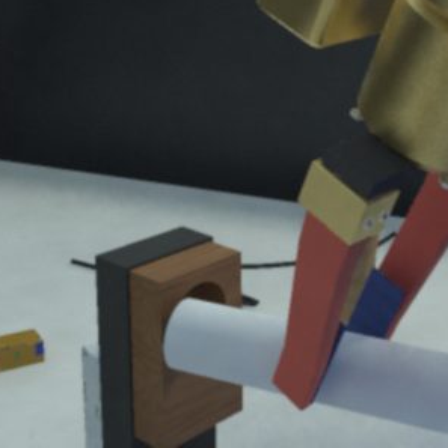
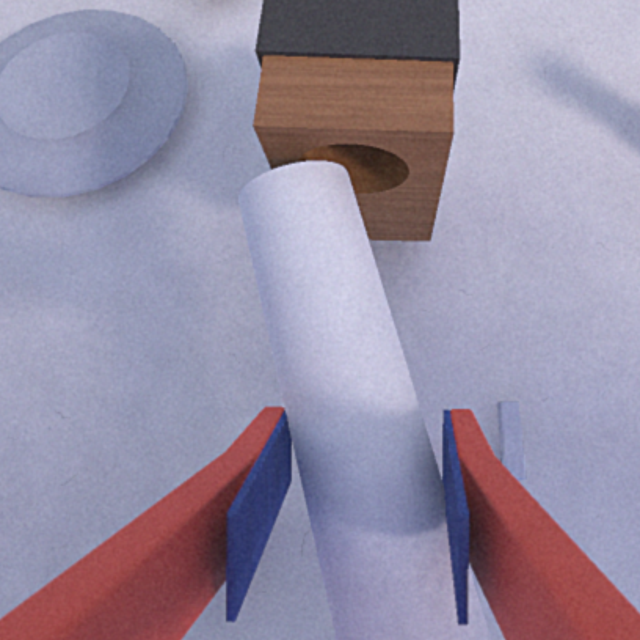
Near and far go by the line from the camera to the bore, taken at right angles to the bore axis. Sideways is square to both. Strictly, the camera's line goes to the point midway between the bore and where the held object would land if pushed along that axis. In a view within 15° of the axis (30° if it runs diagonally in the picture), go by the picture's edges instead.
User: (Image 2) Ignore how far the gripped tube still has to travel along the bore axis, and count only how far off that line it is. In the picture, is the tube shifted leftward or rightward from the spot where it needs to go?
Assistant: It's shifted leftward.

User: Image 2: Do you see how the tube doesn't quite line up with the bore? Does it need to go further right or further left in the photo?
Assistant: It needs to go further right.

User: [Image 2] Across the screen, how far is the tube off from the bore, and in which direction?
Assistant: 14.7 mm to the left

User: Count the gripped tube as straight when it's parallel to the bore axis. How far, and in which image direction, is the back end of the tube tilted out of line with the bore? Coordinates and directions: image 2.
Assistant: 19° to the right

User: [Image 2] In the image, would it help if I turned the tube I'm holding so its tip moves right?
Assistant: Yes

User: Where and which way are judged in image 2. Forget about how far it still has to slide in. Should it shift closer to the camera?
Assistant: Yes

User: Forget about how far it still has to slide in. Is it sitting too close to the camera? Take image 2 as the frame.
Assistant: No

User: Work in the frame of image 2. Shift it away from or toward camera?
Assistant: Toward
